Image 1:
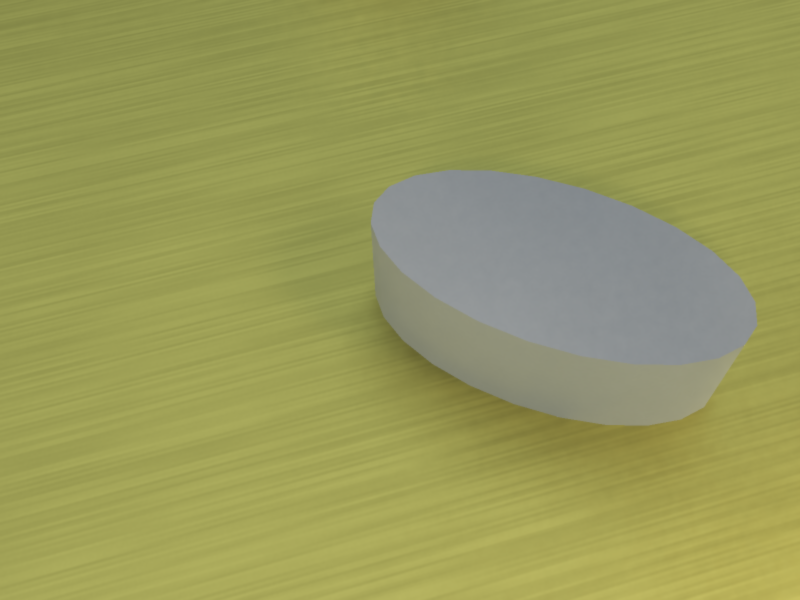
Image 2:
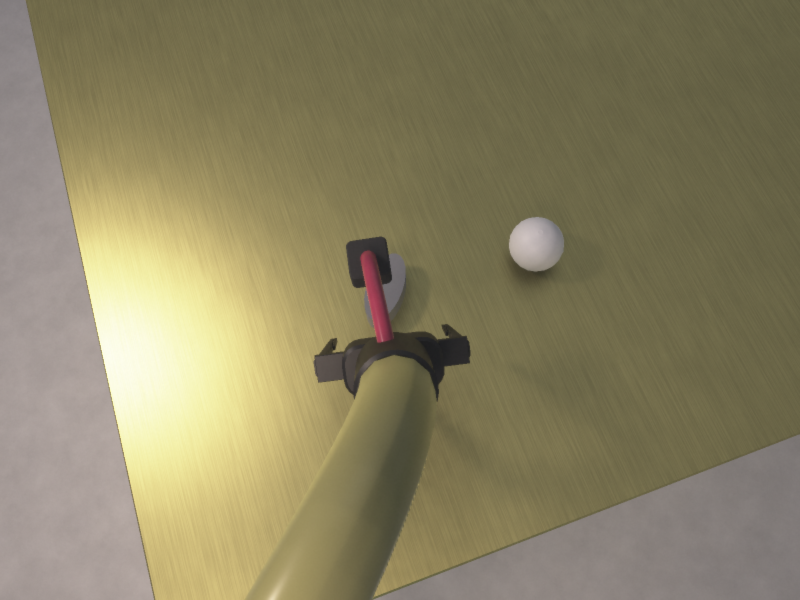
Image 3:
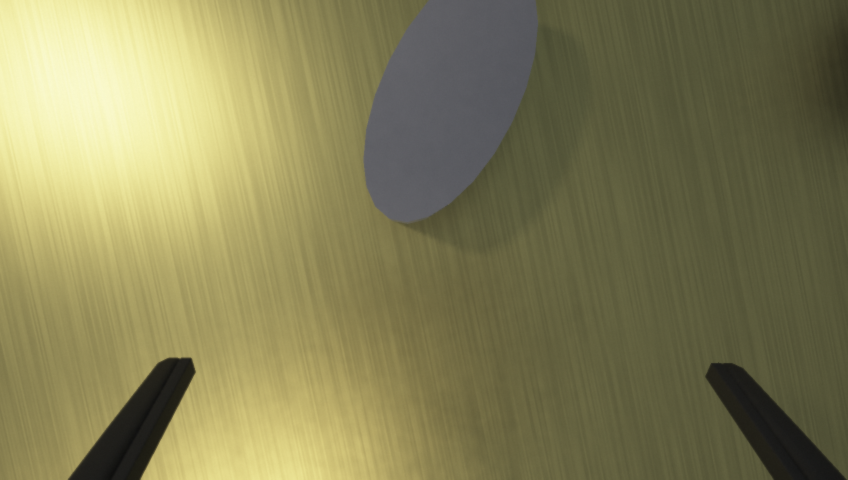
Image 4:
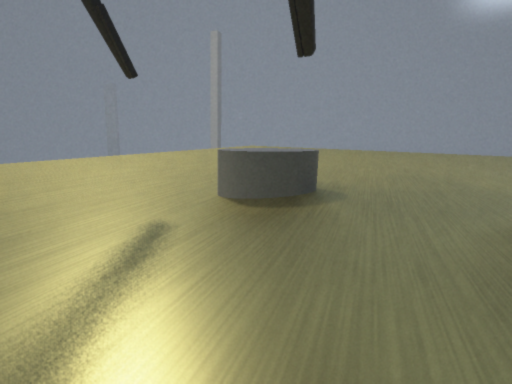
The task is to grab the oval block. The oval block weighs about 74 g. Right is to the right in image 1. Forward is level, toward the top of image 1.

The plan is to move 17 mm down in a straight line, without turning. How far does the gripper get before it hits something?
All the way
